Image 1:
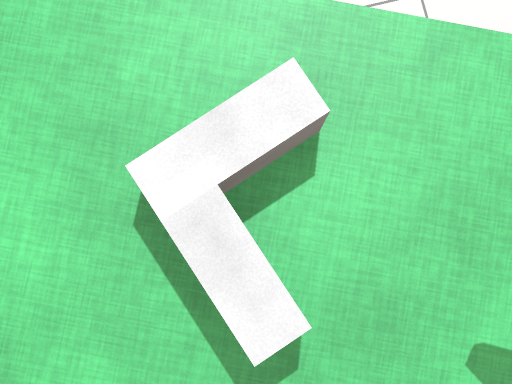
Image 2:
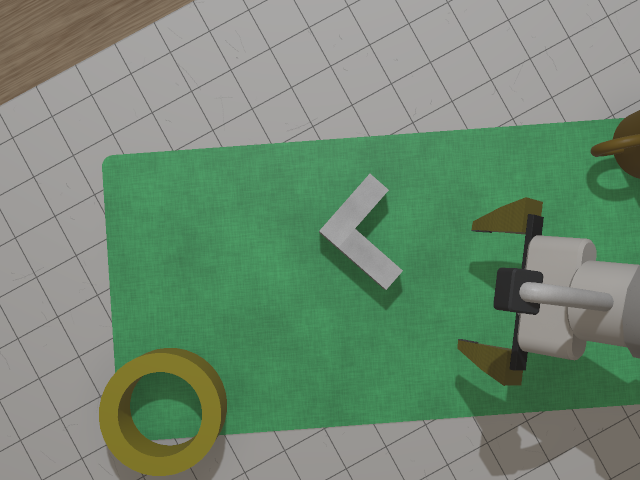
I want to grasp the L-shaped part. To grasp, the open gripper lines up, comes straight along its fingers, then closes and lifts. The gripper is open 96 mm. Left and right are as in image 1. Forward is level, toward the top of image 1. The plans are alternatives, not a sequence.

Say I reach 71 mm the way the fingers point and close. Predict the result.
The fingers miss it, and close on air.

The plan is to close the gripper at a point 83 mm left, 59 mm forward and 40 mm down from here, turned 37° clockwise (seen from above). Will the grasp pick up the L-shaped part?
Yes.

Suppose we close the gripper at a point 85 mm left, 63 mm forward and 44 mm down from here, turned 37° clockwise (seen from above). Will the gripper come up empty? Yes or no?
No

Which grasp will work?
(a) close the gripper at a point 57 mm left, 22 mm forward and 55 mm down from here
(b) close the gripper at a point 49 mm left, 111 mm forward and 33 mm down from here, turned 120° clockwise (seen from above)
(b)

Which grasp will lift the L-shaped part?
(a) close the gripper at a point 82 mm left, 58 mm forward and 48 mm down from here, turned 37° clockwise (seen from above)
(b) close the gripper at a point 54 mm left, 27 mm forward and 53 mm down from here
(a)

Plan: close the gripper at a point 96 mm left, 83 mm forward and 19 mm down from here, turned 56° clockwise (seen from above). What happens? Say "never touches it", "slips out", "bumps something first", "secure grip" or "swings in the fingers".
never touches it

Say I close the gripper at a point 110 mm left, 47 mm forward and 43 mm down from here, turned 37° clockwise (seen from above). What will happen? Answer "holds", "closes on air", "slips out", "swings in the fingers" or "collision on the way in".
holds

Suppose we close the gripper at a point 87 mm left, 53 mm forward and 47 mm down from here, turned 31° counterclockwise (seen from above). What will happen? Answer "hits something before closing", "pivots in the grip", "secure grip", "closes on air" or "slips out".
hits something before closing

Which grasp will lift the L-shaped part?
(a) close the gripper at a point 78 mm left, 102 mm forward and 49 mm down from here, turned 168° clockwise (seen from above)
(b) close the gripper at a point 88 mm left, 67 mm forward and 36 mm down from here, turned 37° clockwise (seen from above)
(b)
